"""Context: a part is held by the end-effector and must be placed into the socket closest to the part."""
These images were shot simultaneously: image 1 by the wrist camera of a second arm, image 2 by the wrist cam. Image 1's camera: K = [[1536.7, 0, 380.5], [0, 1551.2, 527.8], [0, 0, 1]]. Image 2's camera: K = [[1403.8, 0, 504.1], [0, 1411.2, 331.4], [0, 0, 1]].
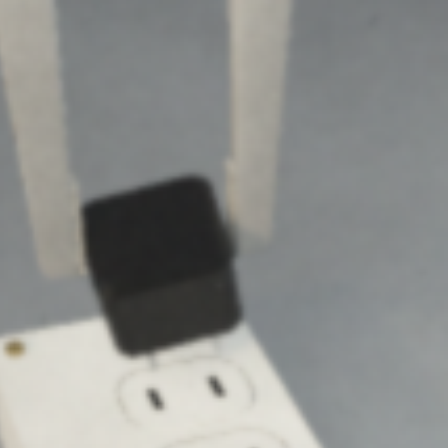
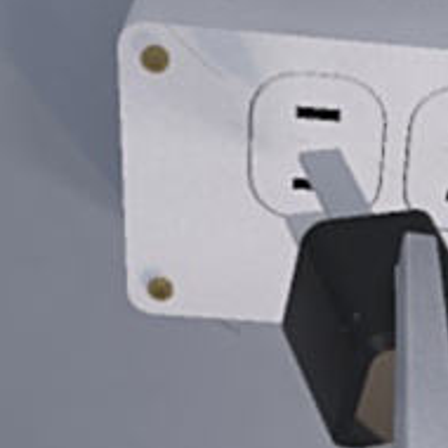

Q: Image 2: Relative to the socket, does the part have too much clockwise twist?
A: Yes.
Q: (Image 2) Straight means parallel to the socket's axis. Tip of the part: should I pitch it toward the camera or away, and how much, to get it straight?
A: Away, 13°
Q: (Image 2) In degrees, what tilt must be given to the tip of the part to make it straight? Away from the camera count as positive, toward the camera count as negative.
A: +13°
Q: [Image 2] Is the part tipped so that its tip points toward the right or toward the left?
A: Its tip points toward the left.
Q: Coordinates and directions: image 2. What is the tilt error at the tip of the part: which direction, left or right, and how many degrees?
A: Left, 24°
